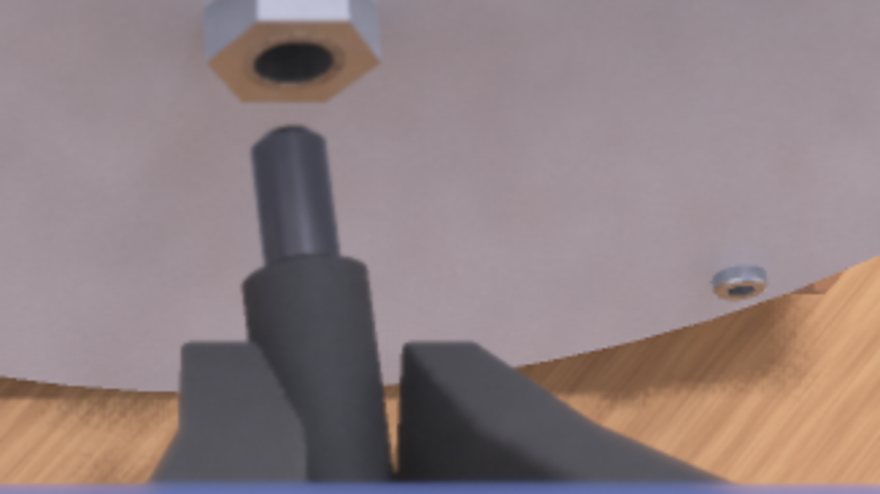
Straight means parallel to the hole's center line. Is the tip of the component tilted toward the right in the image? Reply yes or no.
no
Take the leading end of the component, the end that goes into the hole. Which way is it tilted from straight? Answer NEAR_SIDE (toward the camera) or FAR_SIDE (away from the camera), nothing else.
NEAR_SIDE
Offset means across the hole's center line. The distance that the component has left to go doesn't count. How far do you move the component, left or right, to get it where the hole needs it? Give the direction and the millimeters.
1 mm right
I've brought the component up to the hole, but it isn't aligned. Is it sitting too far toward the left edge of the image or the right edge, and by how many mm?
The left edge, 1 mm
